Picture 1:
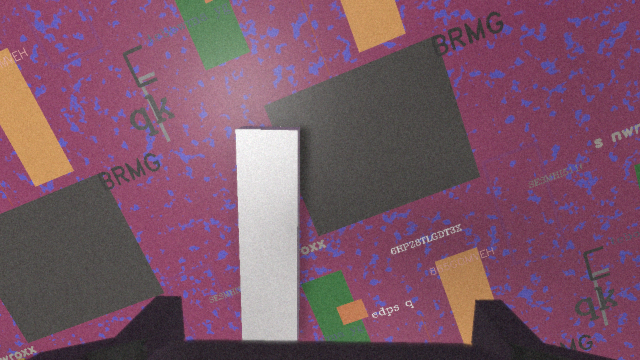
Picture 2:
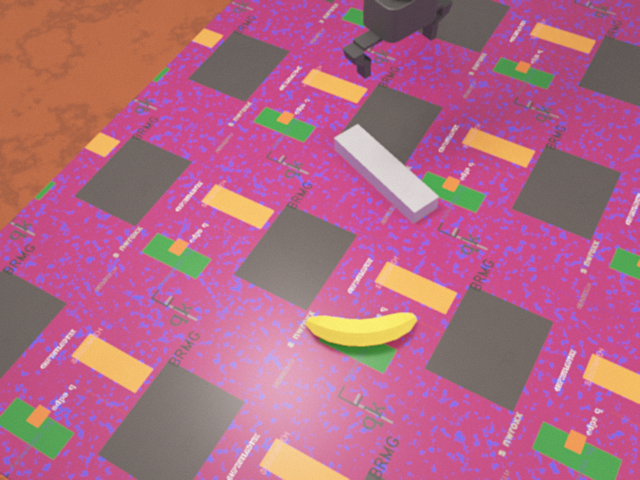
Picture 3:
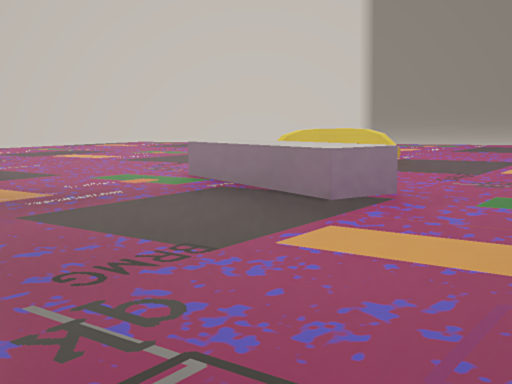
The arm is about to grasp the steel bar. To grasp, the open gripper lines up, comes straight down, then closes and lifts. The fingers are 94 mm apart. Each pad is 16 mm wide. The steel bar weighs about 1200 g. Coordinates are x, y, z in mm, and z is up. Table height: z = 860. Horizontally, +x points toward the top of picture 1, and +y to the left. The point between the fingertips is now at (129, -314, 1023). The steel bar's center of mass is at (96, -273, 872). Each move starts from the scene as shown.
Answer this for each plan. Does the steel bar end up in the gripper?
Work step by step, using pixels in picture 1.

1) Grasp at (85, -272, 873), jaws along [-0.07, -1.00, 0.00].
Open fingertips: (204, 251) and (334, 260)
Their height above the table: 13 mm
Way in: clear.
The fingers overlap it by 10 mm from their tips.
Width at the pads: 40 mm
Once gripped, the pads press on it head-on.
Weight: about 1200 g
Center of mass: (270, 240), 11 mm horizontally from the middle of where it's gripped
The pads can hold that.
Answer: Yes

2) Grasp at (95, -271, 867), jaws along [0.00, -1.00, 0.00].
Open fingertips: (204, 239) and (332, 240)
Their height above the table: 7 mm
Way in: clear.
The fingers overlap it by 16 mm from their tips.
Width at the pads: 39 mm
Once gripped, the pads press on it head-on.
Weight: about 1200 g
Center of mass: (270, 240), 1 mm horizontally from the middle of where it's gripped
The pads can hold that.
Answer: Yes

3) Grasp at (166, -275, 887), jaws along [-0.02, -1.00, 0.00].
Open fingertips: (194, 145) and (340, 147)
Their height above the table: 27 mm
Way in: clear.
Between the pads: nothing. They close 3 mm short of it.
Answer: No

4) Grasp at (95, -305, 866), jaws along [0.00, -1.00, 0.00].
Open fingertips: (251, 238) and (379, 239)
Their height above the table: 6 mm
Way in: a finger hits the steel bar at (246, 257).
Answer: No
